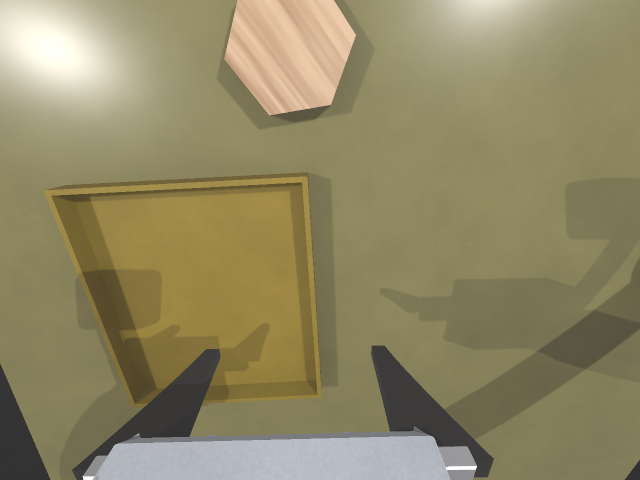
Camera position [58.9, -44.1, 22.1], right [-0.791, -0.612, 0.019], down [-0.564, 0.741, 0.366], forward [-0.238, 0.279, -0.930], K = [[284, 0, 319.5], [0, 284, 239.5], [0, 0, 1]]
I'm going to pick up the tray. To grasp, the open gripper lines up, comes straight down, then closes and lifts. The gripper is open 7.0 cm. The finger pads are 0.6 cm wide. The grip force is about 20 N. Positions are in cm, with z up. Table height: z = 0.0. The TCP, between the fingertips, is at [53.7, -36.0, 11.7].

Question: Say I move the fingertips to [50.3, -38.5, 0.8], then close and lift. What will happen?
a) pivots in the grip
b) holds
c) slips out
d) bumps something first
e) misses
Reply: d

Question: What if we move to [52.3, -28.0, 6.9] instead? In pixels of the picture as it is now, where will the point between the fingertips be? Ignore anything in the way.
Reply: [250, 382]

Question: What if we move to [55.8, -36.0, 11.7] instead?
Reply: [258, 329]

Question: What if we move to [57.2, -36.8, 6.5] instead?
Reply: [263, 251]

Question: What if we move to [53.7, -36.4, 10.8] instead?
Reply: [302, 332]
